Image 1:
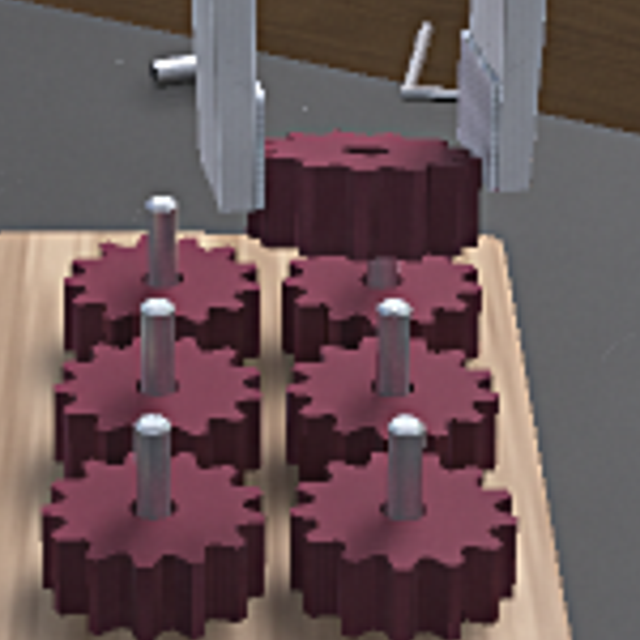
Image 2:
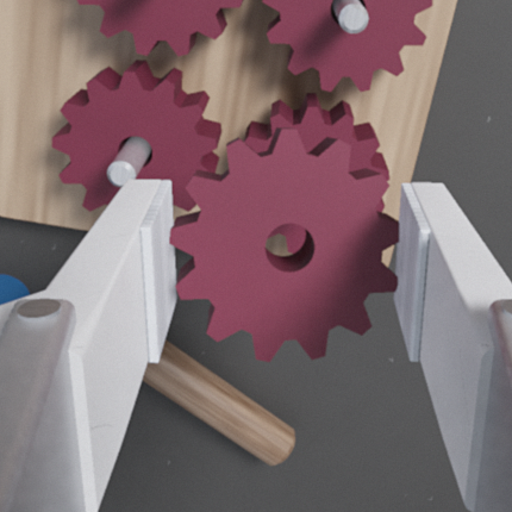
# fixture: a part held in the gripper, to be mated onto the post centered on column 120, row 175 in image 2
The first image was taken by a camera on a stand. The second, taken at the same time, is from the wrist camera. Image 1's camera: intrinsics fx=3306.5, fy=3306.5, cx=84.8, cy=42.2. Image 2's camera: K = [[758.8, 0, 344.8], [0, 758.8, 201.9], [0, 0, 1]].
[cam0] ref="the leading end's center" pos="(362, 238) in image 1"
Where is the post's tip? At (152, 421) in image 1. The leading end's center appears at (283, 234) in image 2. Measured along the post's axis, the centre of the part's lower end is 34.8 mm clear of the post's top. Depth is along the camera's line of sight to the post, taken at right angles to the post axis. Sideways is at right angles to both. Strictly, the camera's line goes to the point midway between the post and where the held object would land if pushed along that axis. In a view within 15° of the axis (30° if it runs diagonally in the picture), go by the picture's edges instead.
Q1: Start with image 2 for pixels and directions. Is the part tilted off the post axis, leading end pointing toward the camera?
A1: no
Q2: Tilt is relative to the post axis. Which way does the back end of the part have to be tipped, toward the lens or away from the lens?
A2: Away from the lens
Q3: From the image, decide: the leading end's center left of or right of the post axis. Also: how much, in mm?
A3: 37.3 mm right
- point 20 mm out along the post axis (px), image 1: (152, 326)
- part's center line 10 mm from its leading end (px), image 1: (364, 185)
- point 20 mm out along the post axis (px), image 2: (101, 205)
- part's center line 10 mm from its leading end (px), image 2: (287, 242)
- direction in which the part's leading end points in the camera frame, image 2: [-0.15, -0.11, 0.98]
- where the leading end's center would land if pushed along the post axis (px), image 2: (284, 177)
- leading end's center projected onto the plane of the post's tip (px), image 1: (358, 404)
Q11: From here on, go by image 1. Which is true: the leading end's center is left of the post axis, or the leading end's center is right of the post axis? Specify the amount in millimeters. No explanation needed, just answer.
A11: 38.7 mm right
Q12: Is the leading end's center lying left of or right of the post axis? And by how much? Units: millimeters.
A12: 38.7 mm right
